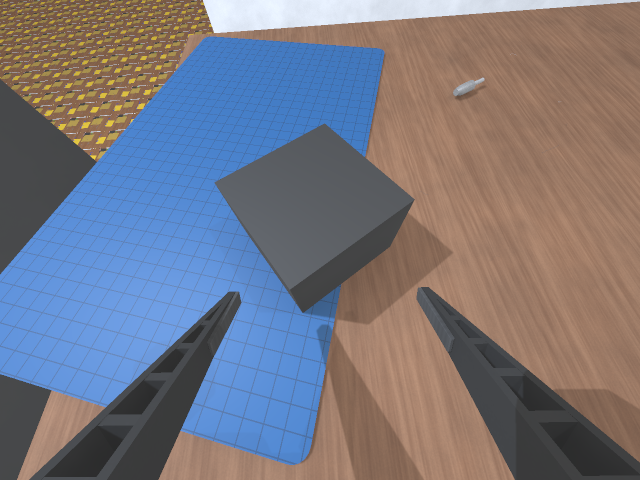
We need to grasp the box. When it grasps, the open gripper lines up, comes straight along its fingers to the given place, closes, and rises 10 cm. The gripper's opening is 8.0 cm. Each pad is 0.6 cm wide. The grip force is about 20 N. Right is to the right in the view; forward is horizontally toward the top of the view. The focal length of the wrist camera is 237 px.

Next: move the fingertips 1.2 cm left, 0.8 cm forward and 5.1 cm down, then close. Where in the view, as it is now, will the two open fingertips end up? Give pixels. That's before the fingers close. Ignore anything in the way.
(250, 304) and (370, 301)

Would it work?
No

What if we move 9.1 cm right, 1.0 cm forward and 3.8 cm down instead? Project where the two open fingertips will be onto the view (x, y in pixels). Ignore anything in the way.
(412, 294) and (546, 291)
